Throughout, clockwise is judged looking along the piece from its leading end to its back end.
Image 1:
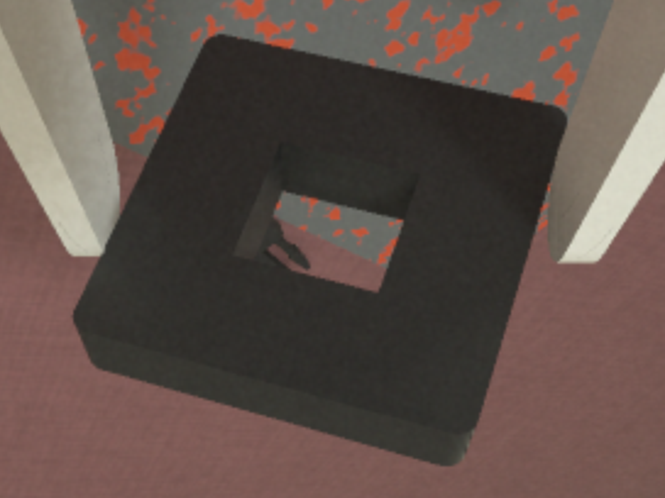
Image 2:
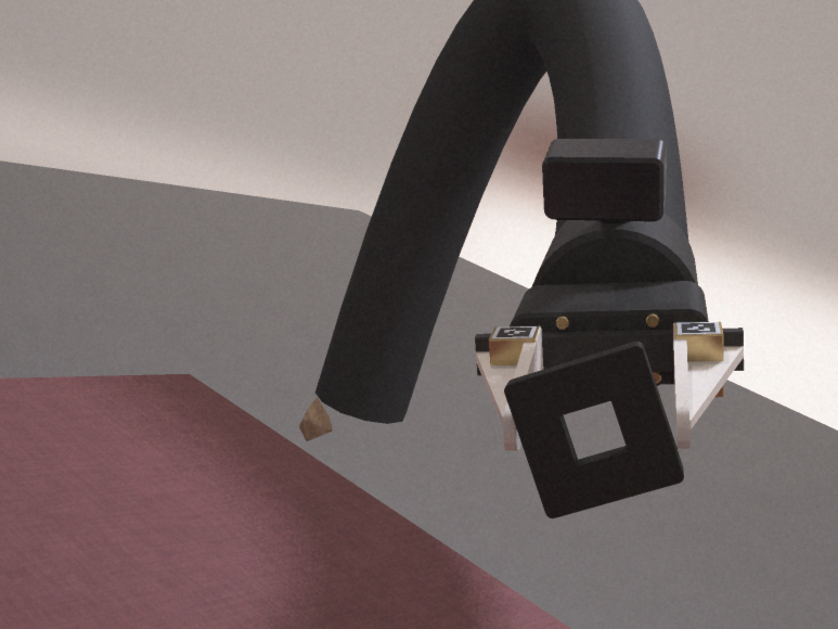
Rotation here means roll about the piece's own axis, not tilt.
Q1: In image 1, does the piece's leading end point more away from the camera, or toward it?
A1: away

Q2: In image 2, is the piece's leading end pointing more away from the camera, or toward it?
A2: toward

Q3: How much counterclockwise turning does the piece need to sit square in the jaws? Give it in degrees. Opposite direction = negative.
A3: -16.0
